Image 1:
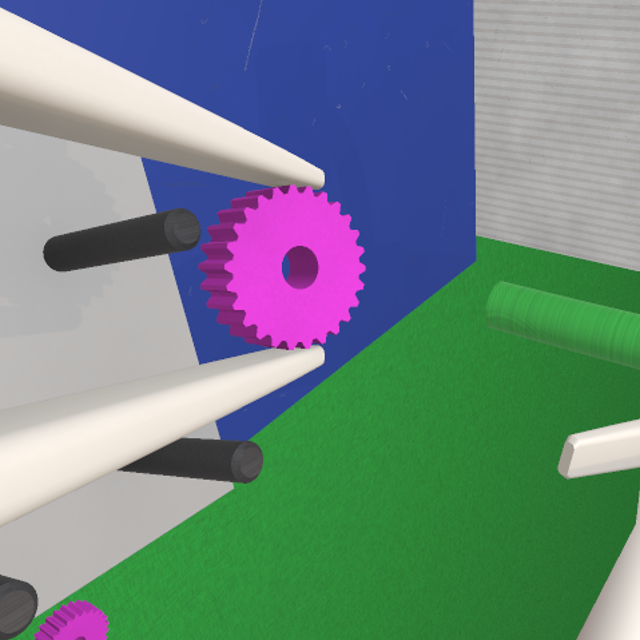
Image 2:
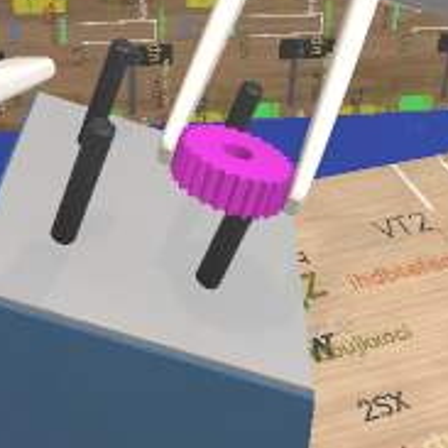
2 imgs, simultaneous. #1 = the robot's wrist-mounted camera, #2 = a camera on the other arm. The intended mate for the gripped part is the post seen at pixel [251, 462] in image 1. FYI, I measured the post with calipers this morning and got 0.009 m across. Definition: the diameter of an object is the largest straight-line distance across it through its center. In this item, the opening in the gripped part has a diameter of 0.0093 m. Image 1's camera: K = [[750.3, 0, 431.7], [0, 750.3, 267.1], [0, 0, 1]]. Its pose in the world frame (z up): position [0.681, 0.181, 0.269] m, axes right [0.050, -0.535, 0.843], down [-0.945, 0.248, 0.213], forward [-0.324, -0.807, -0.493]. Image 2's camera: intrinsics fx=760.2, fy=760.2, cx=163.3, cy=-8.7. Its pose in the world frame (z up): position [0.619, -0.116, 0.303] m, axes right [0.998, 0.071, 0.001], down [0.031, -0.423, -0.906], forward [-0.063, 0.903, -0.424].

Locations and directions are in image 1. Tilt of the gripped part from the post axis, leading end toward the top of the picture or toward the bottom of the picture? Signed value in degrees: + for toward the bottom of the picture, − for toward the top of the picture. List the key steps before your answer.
Leading end at [272, 267]
10 mm back along its center line: [297, 267]
If it were straight, that would be at [304, 263]
The difference has a component of 5.1 px toward the bottom of the picture
At about 4.6 px/mm, that's 5.1 / 4.6 = 1.1 mm
Its tail end leans asin(1.1 / 10) = 6° that way, so its leading end points toward the top of the picture
Final answer: -6

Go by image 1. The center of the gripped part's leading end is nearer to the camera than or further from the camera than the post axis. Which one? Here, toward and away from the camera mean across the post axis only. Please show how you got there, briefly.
Image 1: leading end at [272, 267], post at [251, 462]
Image 2: leading end at [226, 185], post at [103, 123]
Let g be the gap along the axis, d the offset away from image 1's camera, and s the offset downward in image 1
s ≈ -42.6 mm
In image 1 it looks -1.2 mm out along the axis: 0.67 g + 0.73 d + 0.14 s = -1.2
In image 2 it looks -4.7 mm out along the axis: 0.81 g - 0.56 d + 0.15 s = -4.7
Solving: g = 4.0 mm, d = 2.8 mm
Final answer: Further

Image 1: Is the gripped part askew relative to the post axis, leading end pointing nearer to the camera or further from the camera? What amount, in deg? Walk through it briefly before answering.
Leading end at [272, 267]
10 mm back along its center line: [297, 267]
If it were straight, that would be at [304, 263]
The difference has a component of 6.5 px nearer to the camera
At about 3.36 px/mm, that's 6.5 / 3.36 = 1.9 mm
Its tail end leans asin(1.9 / 10) = 11° that way, so its leading end points further from the camera
Final answer: 11° further

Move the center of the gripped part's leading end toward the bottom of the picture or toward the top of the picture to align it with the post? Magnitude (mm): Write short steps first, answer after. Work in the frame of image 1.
Leading end at [272, 267], post at [251, 462]
Gap along the axis ≈ 4.1 mm
Pushed straight on, it lands at [259, 269]
Its miss has a component of 192.8 px toward the top of the picture
Scale that way ≈ 4.53 px/mm
Offset = 192.8 / 4.53 = 42.6 mm
Final answer: 42.6 mm down
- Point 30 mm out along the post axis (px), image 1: [356, 470]
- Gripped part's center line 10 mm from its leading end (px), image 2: [236, 155]
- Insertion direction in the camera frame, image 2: [-0.32, 0.85, 0.42]
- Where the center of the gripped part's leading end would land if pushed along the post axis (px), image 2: [221, 195]
